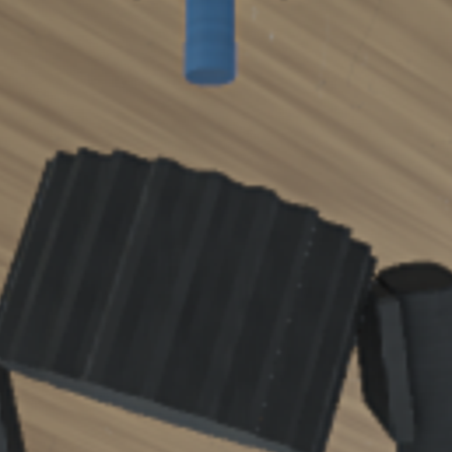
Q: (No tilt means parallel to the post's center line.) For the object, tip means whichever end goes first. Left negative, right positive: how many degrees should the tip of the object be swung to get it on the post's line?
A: -17°
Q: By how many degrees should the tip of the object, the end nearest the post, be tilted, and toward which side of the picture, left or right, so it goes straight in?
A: 17° to the left
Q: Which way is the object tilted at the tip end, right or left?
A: Right
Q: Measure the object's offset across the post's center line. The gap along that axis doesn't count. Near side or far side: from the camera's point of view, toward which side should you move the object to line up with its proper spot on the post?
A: Far side
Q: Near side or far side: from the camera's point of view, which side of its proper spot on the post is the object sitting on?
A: Near side
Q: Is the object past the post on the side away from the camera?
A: No
